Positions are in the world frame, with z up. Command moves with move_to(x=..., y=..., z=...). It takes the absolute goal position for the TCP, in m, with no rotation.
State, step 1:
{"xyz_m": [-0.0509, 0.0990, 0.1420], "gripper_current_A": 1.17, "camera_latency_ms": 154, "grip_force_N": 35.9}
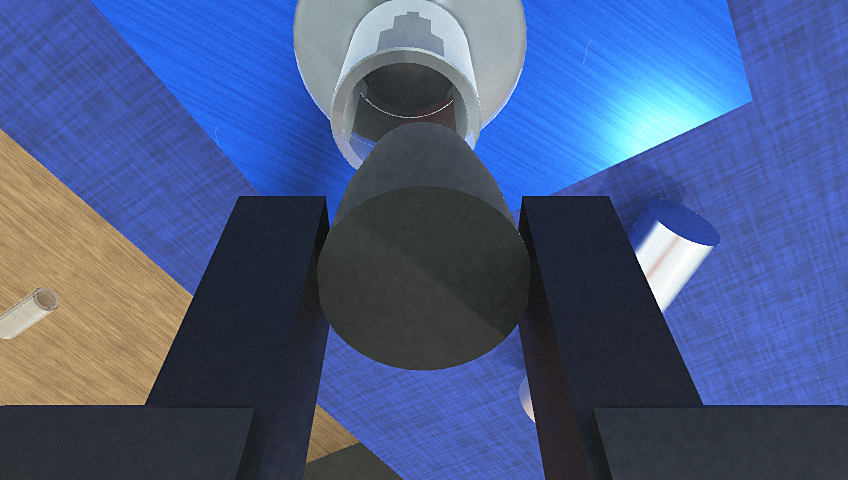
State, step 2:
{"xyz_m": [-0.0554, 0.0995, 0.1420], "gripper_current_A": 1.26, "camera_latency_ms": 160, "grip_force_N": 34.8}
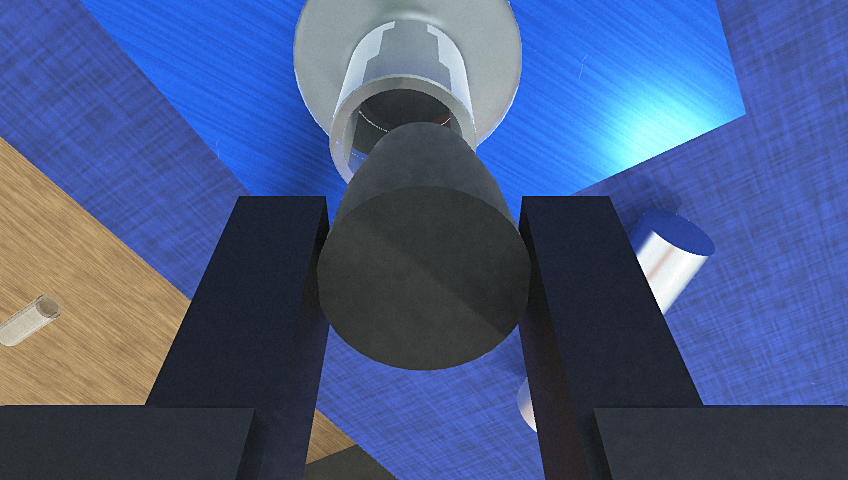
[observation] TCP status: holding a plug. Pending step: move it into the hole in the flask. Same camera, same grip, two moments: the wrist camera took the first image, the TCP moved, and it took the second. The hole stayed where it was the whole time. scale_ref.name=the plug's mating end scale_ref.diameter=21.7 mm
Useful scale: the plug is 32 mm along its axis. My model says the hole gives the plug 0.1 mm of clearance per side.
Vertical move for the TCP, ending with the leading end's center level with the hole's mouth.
move_to(x=-0.0554, y=0.0995, z=0.1255)
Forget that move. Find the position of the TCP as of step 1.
[-0.0509, 0.0990, 0.1420]
